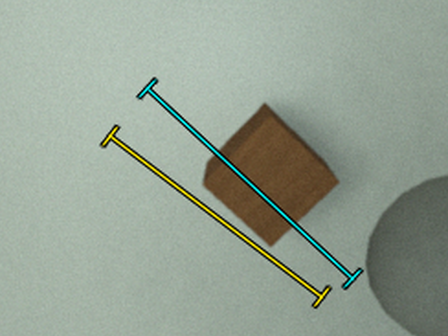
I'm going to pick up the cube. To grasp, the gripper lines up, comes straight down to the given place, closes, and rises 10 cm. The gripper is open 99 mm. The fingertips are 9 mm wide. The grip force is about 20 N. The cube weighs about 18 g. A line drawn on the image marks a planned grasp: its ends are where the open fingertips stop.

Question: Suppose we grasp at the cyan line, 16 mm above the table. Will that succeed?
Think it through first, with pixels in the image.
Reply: Open fingertips: [147, 88] and [352, 278]
Way in: clear.
The fingers overlap it by 15 mm from their tips.
Width at the pads: 30 mm
Once gripped, the pads press on it head-on.
Weight: about 18 g
Center of mass: [267, 171], 7 mm horizontally from the middle of where it's gripped
The pads can hold that.
Answer: Yes.
